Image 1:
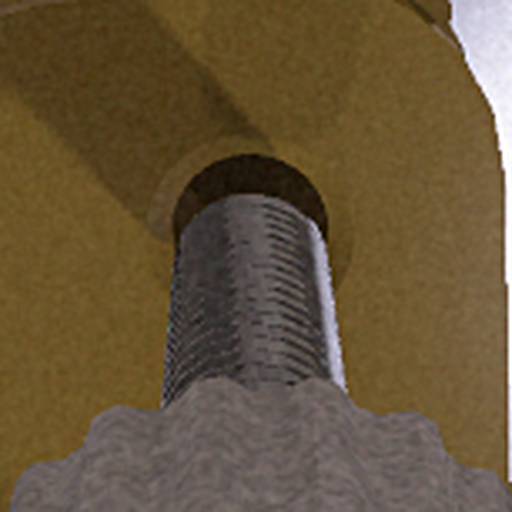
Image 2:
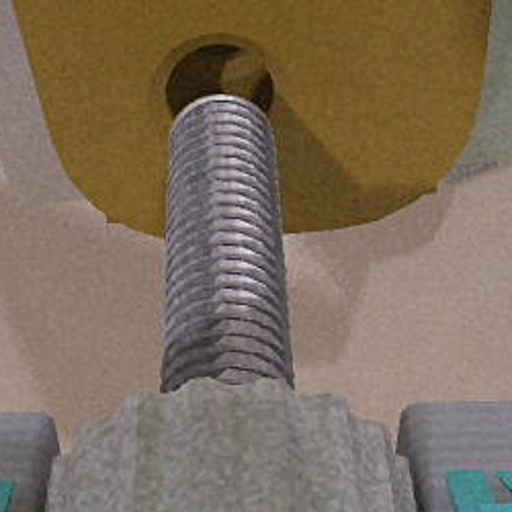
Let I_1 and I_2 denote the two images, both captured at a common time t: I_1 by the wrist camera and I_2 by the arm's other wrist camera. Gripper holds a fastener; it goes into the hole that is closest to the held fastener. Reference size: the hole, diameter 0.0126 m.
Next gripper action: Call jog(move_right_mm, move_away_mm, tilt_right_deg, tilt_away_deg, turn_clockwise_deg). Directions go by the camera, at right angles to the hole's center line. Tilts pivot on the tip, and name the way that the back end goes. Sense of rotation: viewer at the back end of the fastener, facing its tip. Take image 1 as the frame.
jog(0.0, 0.3, 0, 0, 0)
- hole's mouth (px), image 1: [250, 238]
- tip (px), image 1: [250, 266]
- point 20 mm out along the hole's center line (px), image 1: [252, 343]
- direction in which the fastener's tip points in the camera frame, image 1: [-0.02, -0.56, 0.83]
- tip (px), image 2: [221, 140]
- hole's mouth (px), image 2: [220, 104]
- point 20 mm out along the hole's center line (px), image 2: [222, 214]
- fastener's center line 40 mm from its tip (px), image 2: [228, 413]
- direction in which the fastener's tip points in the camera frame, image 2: [-0.02, -0.81, 0.59]
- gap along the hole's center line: 6.7 mm
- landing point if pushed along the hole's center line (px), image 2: [220, 106]
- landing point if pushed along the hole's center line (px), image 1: [249, 235]

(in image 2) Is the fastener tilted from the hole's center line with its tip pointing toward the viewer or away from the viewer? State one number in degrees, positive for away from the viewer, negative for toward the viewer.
0

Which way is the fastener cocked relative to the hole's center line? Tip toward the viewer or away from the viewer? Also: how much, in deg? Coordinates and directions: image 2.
0°
